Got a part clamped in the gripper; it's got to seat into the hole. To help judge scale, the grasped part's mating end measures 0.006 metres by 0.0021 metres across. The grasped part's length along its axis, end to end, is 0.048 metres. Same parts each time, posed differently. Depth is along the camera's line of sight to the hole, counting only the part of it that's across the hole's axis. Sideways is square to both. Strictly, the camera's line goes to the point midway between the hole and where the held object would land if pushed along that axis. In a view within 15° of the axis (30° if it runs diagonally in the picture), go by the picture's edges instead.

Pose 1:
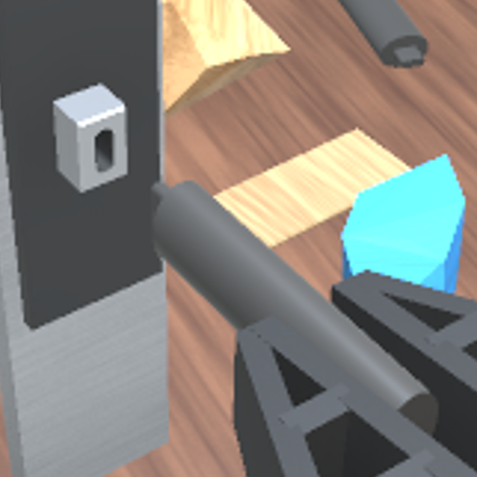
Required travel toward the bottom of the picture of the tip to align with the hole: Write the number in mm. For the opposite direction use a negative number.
0.0

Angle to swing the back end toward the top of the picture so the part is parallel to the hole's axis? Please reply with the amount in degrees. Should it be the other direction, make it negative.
0

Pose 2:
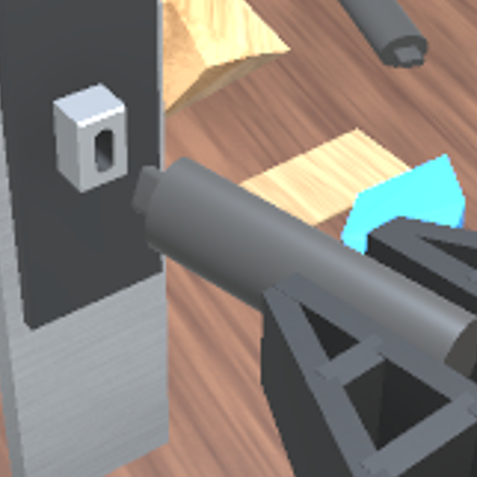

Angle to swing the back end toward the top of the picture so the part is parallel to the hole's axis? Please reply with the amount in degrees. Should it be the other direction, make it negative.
-11

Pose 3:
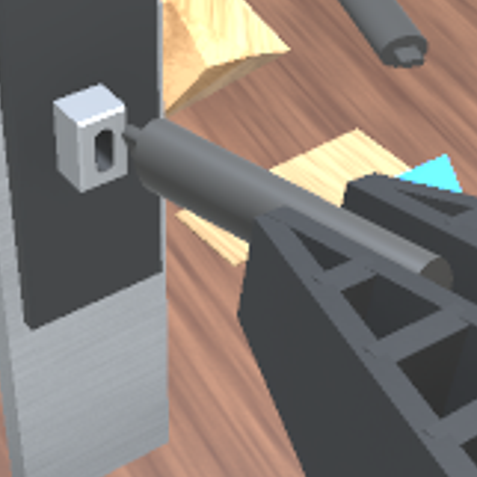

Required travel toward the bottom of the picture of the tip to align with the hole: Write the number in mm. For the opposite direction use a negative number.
3.3

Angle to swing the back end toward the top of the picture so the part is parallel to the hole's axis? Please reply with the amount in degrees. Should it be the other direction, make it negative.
-12

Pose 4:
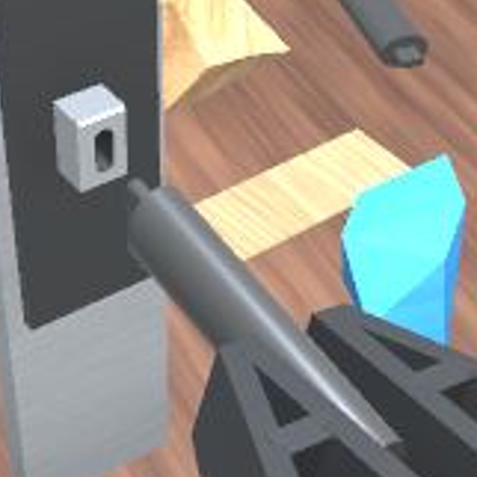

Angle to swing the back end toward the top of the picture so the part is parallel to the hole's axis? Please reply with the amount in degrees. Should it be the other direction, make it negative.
5

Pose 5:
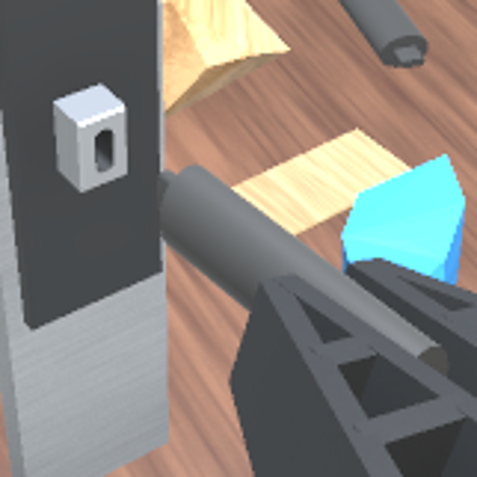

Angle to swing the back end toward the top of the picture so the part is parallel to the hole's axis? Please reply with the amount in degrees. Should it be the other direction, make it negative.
-3

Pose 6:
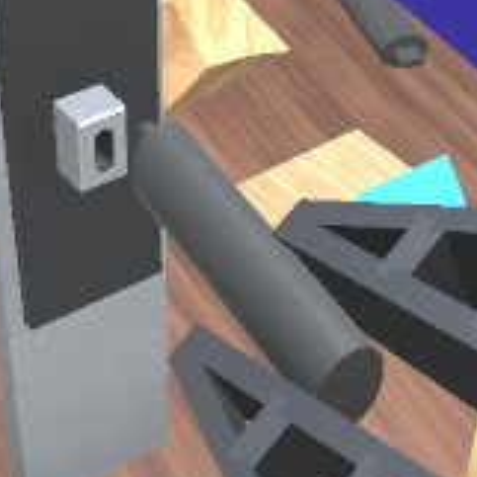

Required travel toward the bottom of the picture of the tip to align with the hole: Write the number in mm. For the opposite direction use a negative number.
4.3

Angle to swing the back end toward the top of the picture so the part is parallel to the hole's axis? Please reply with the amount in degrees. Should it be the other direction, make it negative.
6

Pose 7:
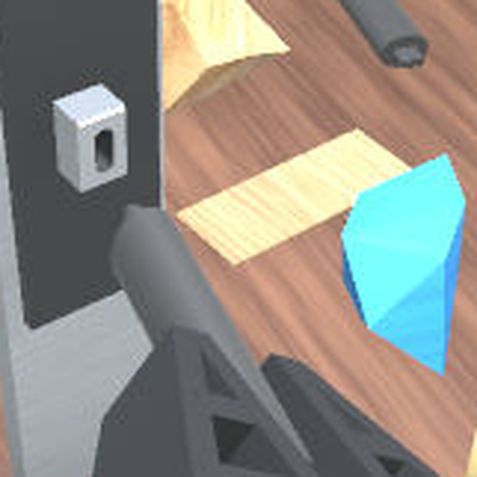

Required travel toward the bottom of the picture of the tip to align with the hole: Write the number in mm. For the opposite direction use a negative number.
-4.4

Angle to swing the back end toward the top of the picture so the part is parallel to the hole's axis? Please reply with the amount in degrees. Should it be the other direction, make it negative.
12

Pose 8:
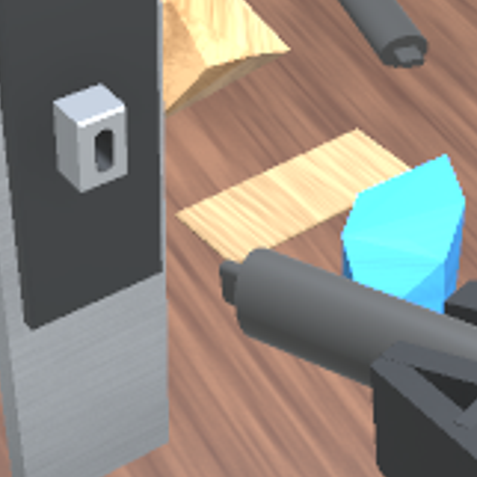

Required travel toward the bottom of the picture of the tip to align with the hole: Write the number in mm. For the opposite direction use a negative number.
-1.4

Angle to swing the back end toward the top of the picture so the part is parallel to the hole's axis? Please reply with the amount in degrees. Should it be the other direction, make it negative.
-17
